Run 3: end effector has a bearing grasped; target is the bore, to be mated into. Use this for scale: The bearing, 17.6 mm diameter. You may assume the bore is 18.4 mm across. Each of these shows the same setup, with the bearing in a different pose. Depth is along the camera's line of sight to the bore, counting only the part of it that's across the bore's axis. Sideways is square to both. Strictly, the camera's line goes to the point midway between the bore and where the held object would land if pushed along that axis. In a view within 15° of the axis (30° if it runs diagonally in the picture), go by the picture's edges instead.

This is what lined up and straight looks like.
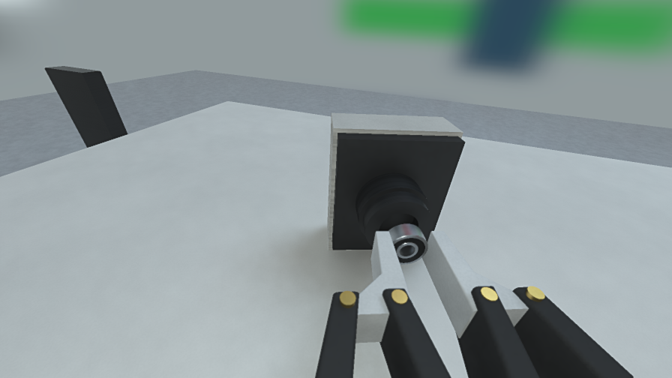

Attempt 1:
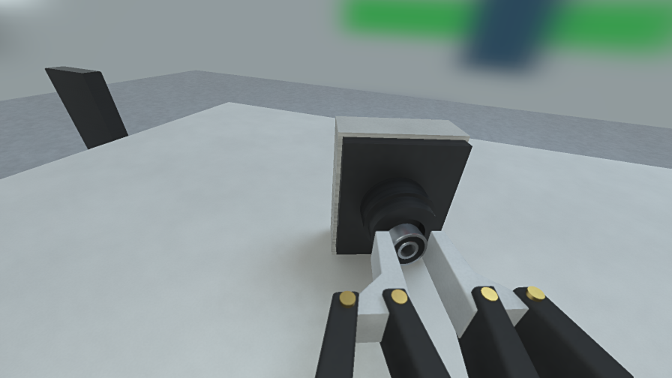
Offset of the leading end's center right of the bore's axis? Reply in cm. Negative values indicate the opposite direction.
-0.2

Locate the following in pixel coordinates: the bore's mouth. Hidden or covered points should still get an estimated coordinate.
(405, 234)

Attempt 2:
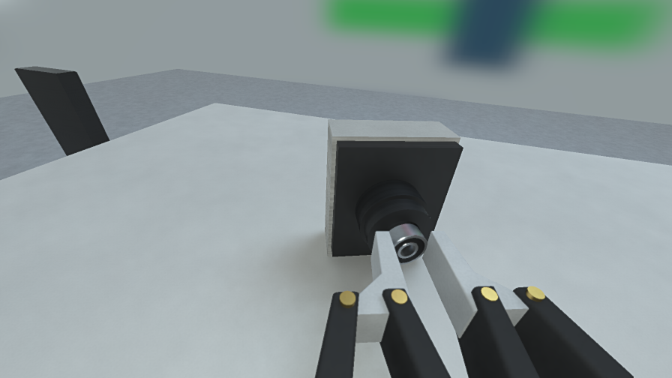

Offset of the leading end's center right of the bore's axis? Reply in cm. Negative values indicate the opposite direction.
0.0

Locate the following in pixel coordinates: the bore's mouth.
(400, 236)

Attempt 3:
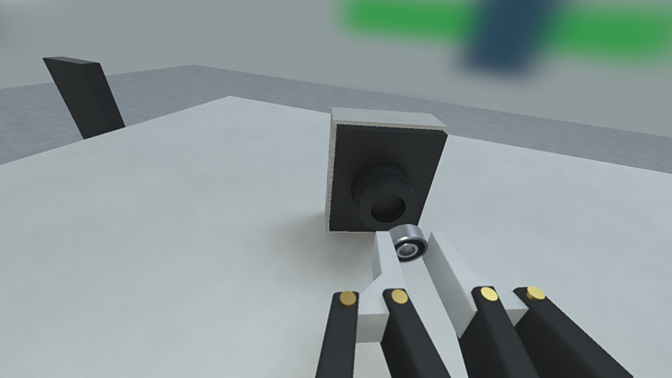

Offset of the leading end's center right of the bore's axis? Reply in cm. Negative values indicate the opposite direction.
0.2

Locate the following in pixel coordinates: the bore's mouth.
(388, 209)

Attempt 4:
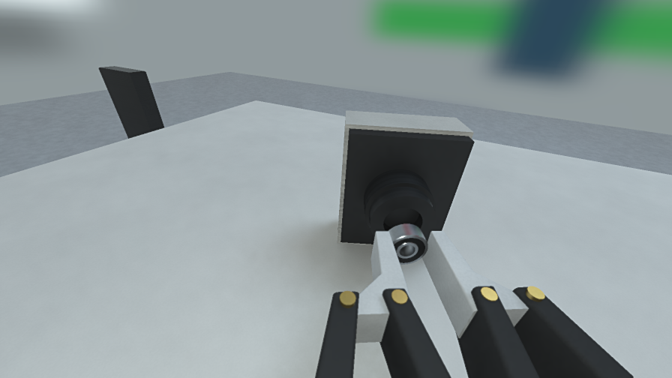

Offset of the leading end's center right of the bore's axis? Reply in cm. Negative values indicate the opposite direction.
-0.2

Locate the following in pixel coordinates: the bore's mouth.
(402, 223)

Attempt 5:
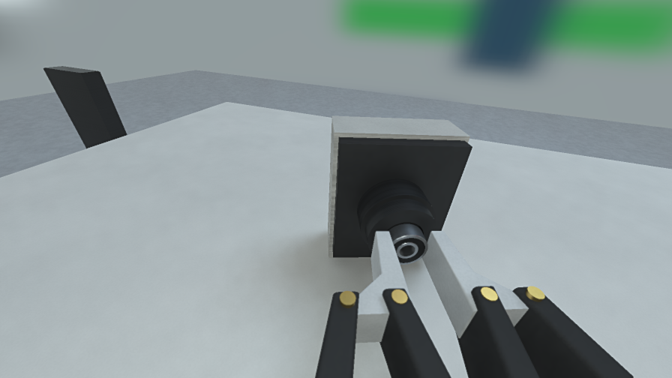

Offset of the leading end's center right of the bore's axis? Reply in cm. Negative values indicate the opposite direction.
0.0

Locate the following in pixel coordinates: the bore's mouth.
(402, 238)

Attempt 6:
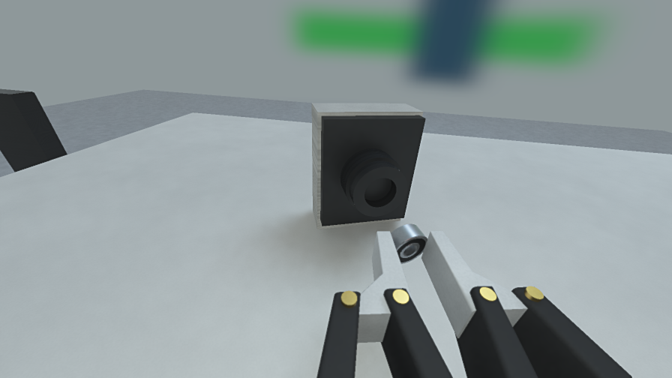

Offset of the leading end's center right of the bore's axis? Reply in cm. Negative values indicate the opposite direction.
-0.4

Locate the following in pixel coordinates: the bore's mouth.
(380, 193)

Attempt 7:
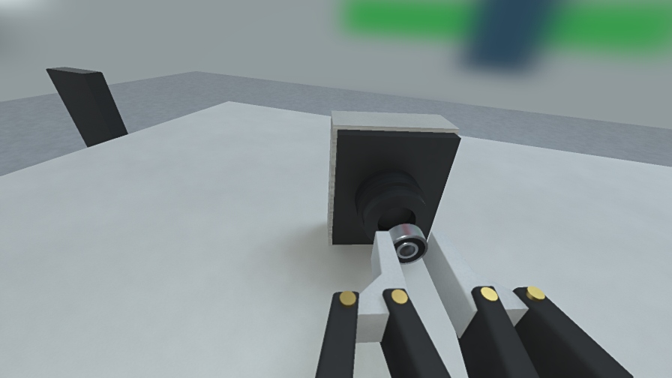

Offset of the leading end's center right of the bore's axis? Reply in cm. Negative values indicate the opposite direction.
0.0

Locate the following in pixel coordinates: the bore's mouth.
(396, 222)
